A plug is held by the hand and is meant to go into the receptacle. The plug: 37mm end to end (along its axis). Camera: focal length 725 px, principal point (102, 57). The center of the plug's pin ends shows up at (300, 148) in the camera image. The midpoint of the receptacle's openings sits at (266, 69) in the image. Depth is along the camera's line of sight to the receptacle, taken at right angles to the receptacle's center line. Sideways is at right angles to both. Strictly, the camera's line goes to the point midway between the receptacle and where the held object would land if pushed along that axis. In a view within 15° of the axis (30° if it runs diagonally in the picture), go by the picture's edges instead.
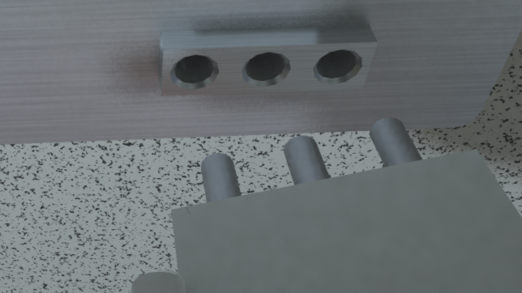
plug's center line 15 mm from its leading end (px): (328, 226)

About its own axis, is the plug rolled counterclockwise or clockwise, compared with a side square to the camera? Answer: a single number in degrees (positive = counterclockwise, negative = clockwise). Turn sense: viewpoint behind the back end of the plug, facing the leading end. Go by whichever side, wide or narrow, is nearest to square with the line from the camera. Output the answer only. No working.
-7

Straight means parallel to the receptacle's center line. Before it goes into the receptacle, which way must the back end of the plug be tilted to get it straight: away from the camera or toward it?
The back end must be tilted 10° away from the camera.

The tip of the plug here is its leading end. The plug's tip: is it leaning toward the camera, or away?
away

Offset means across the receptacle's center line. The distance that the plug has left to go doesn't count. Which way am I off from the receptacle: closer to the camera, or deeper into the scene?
Closer to the camera.

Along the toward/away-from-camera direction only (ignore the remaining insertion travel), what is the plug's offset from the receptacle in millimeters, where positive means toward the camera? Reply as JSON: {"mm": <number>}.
{"mm": 3.9}

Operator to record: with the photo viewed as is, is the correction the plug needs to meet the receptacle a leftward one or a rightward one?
Leftward

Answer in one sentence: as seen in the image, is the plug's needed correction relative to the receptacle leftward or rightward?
Its needed correction is leftward.
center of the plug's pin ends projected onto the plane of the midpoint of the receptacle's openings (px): (271, 51)

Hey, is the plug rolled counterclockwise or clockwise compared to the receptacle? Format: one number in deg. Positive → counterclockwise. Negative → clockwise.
+14

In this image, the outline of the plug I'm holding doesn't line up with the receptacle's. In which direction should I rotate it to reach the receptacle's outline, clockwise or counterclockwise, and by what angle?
Clockwise, 14°.
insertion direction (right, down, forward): [-0.03, -0.68, 0.73]
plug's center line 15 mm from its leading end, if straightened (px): (327, 239)
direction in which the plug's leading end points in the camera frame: [0.00, -0.54, 0.84]
